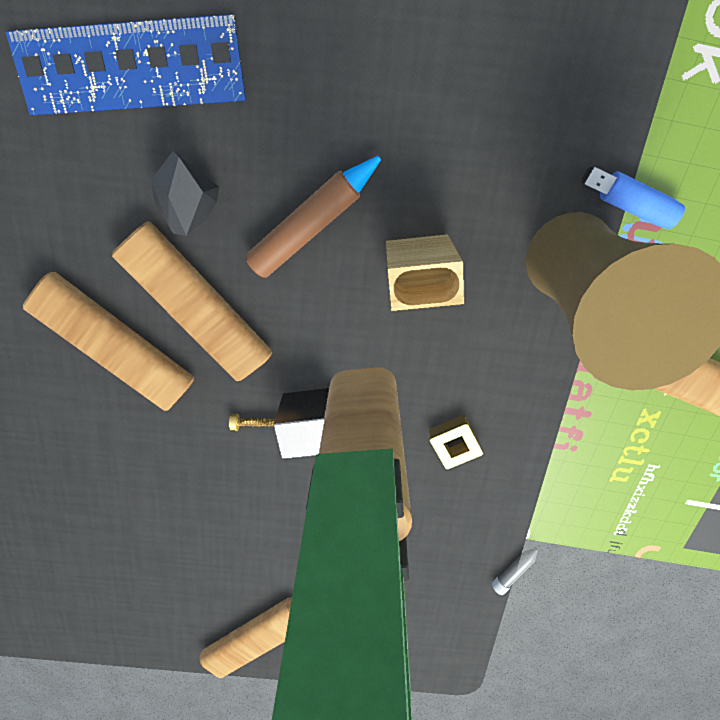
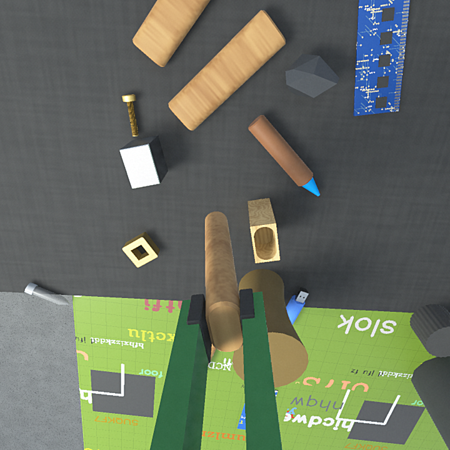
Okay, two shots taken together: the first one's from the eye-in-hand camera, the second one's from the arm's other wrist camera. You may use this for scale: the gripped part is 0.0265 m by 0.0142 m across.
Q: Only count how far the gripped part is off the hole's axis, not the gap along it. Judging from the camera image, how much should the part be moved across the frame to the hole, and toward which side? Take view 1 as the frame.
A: 29.4 mm toward the right

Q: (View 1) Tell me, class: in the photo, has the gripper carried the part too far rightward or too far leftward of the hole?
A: It has carried it too far leftward.

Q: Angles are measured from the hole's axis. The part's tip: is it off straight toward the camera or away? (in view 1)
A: Away, by 5°.

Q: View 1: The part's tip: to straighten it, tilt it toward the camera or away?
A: Toward, by 5°.

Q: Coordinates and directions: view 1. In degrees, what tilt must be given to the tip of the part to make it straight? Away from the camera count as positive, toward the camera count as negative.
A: -5°

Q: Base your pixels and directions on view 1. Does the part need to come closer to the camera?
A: Yes.
